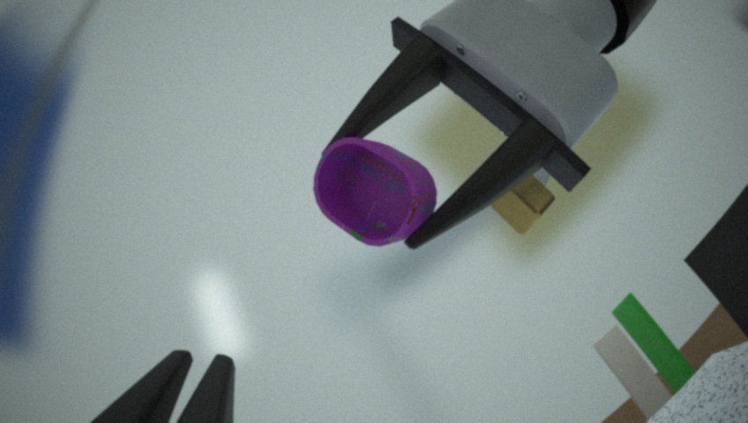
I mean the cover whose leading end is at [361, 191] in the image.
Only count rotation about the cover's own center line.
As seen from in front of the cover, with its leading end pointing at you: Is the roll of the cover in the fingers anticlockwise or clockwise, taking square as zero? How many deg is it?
anticlockwise, 13 degrees
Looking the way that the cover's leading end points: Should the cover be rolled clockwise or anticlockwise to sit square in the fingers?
anticlockwise
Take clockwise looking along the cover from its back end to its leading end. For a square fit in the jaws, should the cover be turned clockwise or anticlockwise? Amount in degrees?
anticlockwise, 13 degrees
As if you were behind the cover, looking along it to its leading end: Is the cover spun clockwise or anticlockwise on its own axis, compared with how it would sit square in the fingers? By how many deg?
clockwise, 13 degrees
